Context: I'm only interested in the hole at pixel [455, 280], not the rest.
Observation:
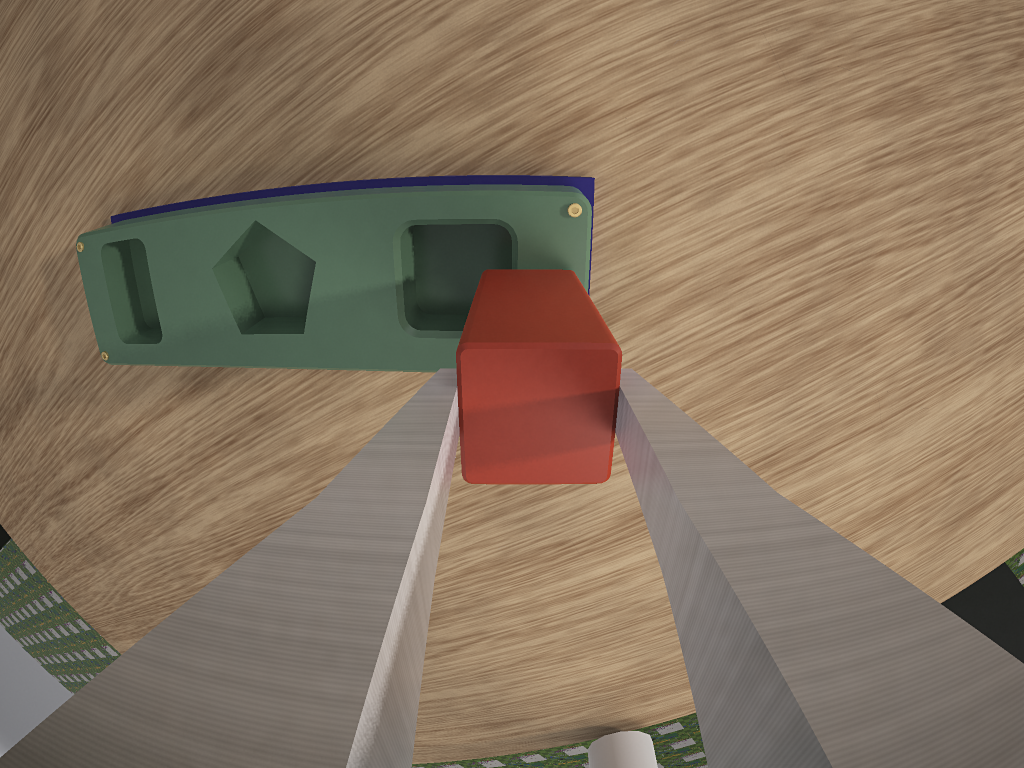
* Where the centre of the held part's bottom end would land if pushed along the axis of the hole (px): [528, 310]
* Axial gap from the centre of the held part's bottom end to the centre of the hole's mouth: 4 mm
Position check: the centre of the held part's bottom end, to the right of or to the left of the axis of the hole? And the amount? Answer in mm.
26 mm right
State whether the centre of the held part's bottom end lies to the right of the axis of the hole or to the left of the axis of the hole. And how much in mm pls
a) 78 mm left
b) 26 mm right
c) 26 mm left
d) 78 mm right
b
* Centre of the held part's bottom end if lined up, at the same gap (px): [453, 283]
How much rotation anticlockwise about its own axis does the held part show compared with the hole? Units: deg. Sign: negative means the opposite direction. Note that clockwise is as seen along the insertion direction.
0
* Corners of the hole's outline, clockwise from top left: [397, 226], [511, 225], [511, 334], [404, 332]
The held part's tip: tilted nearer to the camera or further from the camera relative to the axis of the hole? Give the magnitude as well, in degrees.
4° further
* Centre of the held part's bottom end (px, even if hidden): [528, 314]
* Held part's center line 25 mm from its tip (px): [530, 338]
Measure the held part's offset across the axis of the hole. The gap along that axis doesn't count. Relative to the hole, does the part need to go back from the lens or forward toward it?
Forward toward the lens, 2 mm.
